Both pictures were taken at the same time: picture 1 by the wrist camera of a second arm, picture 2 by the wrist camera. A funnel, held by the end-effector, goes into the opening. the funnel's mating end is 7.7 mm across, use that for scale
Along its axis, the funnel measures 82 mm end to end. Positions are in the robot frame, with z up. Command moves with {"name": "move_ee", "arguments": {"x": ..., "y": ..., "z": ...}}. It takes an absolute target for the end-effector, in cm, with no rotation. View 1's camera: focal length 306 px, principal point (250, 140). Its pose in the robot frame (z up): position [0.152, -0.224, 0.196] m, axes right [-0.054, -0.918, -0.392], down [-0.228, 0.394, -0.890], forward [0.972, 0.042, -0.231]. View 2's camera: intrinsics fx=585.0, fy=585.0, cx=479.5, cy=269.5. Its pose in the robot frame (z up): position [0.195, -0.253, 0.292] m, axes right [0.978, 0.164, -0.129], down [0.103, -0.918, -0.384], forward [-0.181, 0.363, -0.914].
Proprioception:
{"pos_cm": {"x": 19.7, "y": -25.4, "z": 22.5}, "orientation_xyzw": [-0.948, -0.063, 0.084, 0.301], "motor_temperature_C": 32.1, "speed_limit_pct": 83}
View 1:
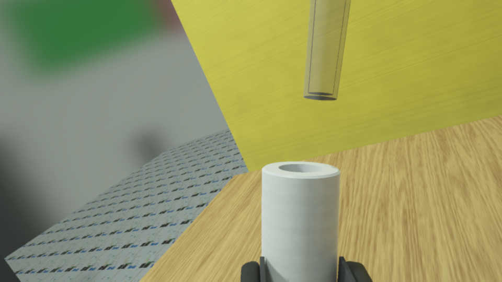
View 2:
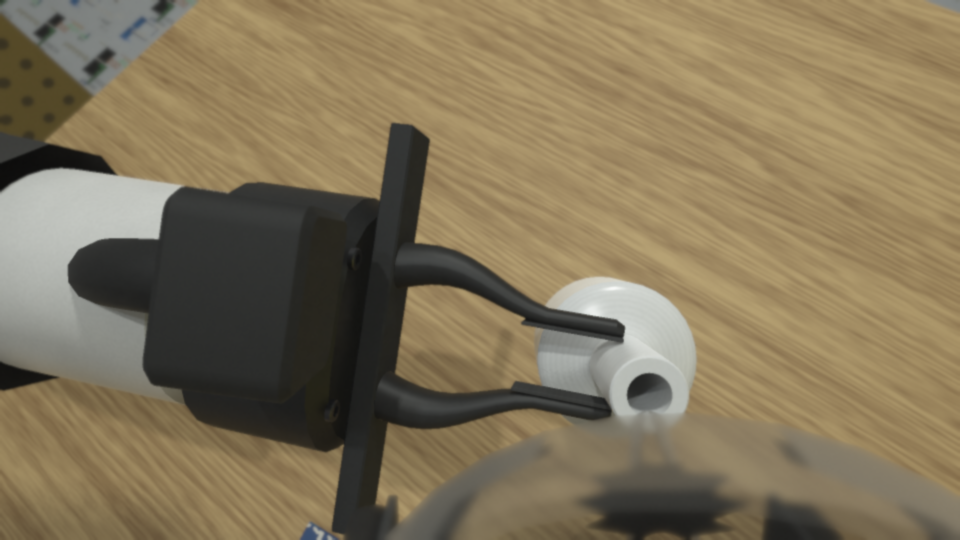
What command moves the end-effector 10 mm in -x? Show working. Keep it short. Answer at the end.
Now at {"x": 19.7, "y": -25.4, "z": 22.5}
Move by {"x": -1.0, "y": 0.0, "z": 0.0}
x: 19.7 - 1.0 = 18.7
y: -25.4 + 0.0 = -25.4
z: 22.5 + 0.0 = 22.5
Final answer: {"name": "move_ee", "arguments": {"x": 18.7, "y": -25.4, "z": 22.5}}
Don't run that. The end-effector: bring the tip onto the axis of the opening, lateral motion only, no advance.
{"name": "move_ee", "arguments": {"x": 20.0, "y": -25.1, "z": 22.6}}
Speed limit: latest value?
83%
